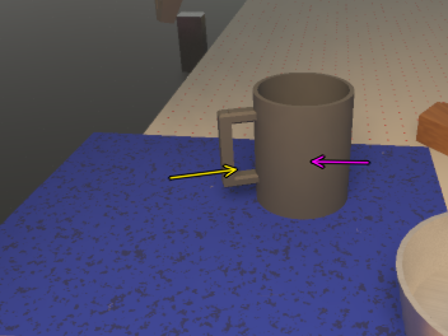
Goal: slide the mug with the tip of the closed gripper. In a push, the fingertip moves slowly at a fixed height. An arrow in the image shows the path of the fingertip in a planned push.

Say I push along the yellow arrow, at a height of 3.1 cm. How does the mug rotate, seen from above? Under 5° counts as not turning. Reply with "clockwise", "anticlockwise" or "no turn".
no turn
